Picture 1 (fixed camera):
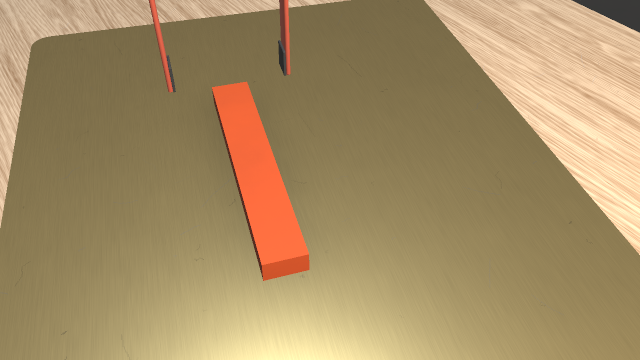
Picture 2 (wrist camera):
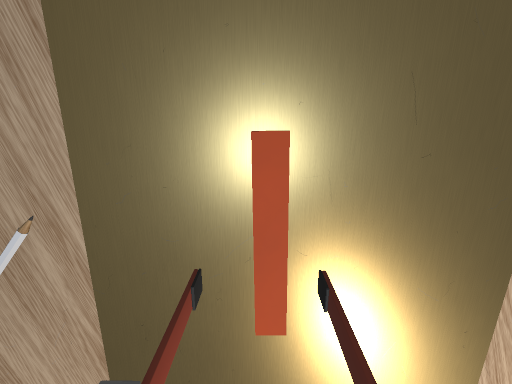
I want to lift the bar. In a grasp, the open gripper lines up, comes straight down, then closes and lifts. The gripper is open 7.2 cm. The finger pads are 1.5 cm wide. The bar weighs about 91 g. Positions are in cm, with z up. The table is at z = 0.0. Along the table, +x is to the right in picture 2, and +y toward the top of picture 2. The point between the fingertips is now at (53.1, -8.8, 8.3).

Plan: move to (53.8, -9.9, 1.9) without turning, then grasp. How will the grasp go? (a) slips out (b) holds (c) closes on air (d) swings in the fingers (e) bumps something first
c
